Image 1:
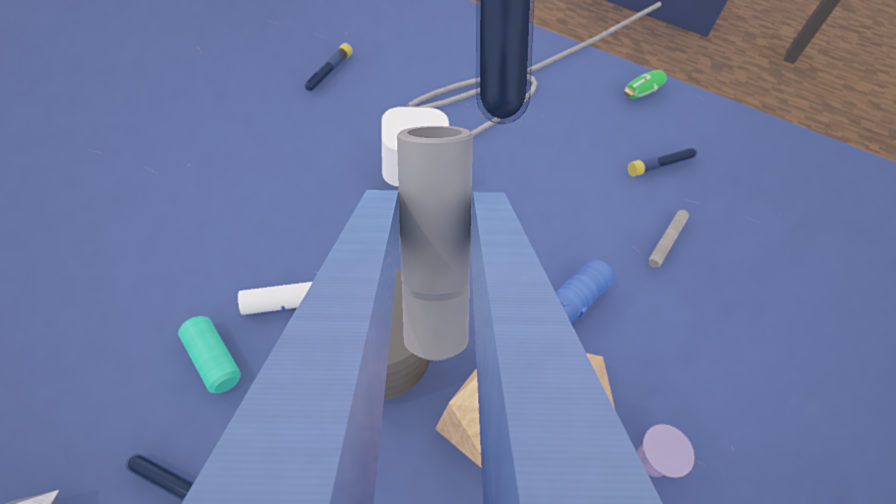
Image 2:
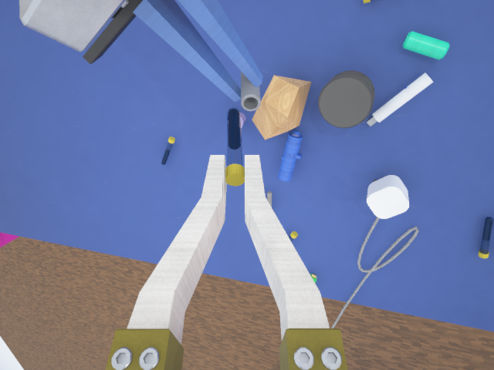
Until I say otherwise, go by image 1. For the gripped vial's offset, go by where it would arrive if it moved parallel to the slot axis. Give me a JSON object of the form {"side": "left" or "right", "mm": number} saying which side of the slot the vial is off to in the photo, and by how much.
{"side": "right", "mm": 10.5}
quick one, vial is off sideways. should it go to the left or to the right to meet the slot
to the left
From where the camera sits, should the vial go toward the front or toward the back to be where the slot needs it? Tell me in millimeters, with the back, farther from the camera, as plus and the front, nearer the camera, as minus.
+4.0 mm
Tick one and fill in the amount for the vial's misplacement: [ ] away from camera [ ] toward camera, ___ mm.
Toward camera, 4.0 mm
